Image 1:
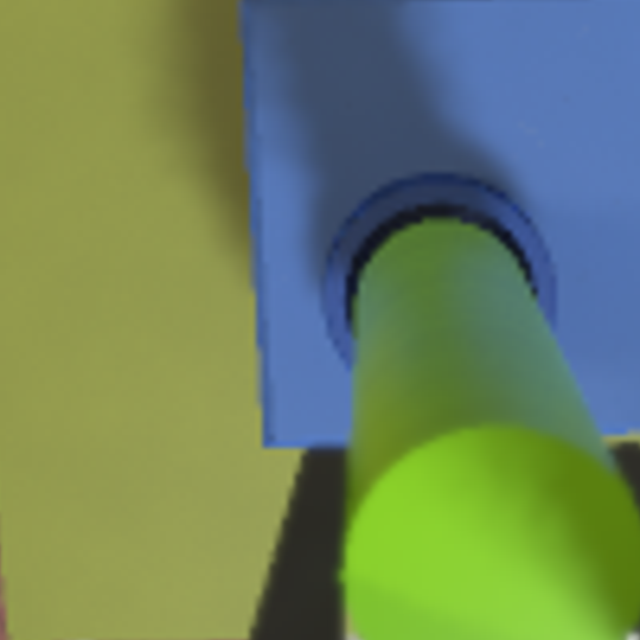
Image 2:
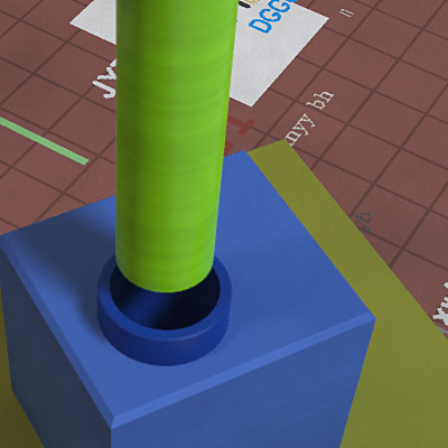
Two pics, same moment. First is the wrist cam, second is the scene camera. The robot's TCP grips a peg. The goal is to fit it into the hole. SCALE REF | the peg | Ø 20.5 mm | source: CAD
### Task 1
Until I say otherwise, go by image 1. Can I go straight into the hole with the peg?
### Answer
Yes. It's lined up and straight, so push it straight in.
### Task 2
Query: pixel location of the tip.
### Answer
[442, 306]
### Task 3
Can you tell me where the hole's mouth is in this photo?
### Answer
[440, 298]
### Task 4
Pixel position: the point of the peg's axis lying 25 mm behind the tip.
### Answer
[452, 350]
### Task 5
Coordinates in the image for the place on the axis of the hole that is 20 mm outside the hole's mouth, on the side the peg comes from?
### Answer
[447, 332]
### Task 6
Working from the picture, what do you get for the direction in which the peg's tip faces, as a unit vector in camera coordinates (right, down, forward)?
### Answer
[-0.01, -0.16, 0.99]
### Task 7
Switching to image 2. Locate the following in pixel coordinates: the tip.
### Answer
[164, 254]
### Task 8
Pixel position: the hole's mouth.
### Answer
[165, 286]
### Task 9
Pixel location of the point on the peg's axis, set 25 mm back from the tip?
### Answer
[168, 167]
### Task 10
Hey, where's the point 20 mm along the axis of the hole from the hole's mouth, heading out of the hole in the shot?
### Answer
[168, 222]
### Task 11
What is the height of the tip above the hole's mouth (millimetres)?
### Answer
9.3
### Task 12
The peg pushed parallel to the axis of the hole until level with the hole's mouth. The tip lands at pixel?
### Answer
[162, 283]
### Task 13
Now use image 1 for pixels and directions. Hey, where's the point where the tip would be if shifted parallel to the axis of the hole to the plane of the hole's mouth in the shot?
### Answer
[439, 291]
